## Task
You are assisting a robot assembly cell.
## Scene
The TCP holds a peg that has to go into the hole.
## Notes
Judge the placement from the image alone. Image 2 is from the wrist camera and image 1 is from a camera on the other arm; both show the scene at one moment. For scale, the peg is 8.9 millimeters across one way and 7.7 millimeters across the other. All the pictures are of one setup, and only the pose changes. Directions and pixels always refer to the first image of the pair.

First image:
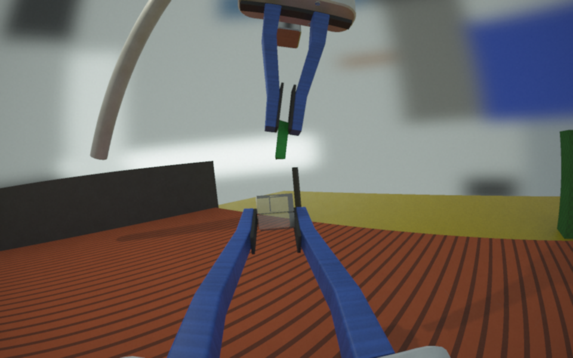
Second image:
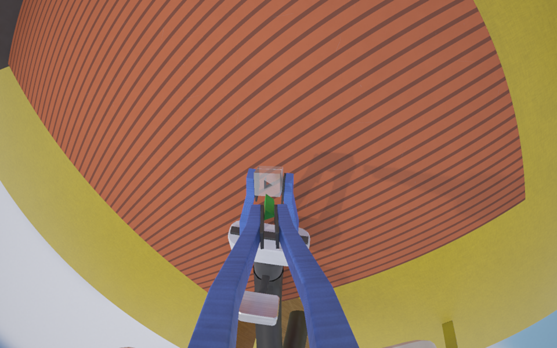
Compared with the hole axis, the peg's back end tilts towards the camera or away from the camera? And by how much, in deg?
0 deg
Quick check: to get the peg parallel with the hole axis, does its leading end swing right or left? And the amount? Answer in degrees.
right, 11 deg
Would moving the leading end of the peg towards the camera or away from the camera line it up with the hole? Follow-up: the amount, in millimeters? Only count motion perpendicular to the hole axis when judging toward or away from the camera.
away, 0.9 mm
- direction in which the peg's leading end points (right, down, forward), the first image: [-0.10, 0.98, -0.15]

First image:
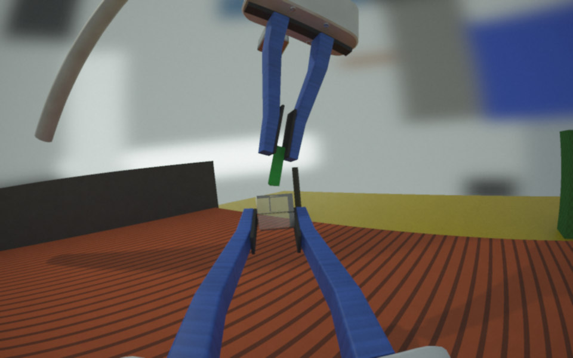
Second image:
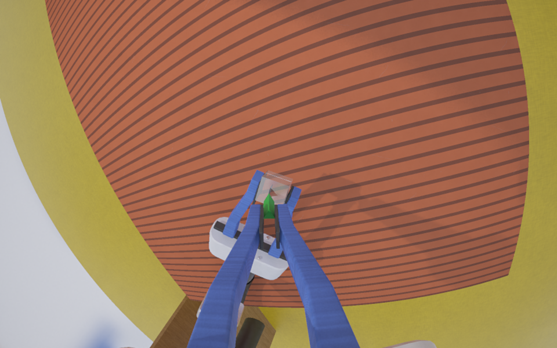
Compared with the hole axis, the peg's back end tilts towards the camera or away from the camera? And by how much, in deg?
away, 1 deg
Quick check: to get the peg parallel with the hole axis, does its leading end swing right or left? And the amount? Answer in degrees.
right, 14 deg
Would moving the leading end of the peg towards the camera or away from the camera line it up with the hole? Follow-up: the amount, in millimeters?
away, 2.2 mm
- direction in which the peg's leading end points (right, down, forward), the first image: [-0.16, 0.97, -0.16]
